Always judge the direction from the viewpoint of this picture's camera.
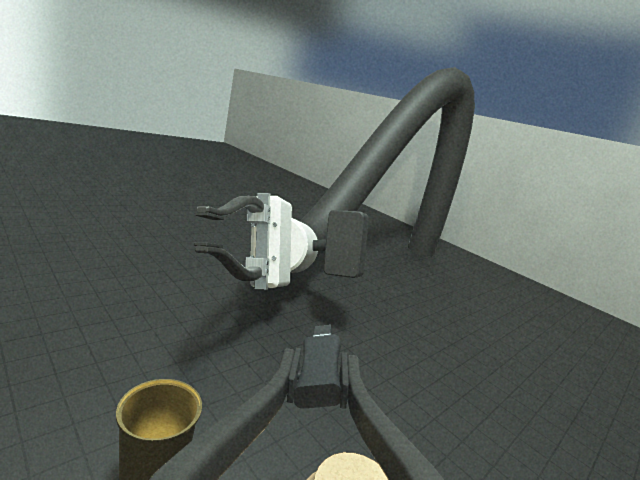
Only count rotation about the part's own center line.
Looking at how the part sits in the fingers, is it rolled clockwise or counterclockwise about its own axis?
counterclockwise
